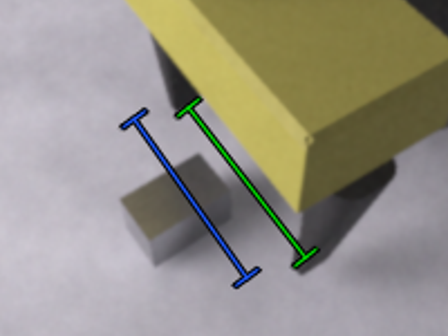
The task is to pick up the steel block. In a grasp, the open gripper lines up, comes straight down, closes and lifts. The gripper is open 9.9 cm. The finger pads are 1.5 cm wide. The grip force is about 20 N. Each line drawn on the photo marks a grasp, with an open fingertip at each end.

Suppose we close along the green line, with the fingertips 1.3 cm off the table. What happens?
The fingers miss it, and close on air.
